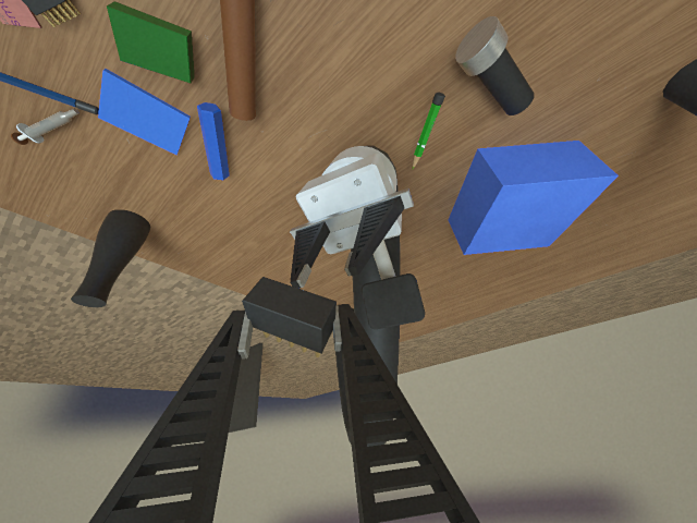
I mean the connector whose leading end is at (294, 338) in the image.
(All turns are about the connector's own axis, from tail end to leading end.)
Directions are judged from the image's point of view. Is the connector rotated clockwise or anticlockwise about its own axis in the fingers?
clockwise
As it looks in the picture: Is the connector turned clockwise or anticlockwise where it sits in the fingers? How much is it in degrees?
27 degrees clockwise
